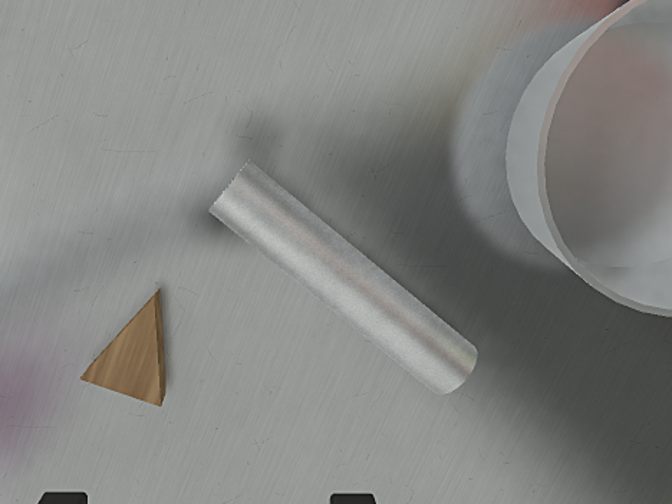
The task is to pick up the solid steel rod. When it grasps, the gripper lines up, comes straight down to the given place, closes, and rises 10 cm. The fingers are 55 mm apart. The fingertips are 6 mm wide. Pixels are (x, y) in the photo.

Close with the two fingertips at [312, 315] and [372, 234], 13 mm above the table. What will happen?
It's held firmly, and lifts cleanly.
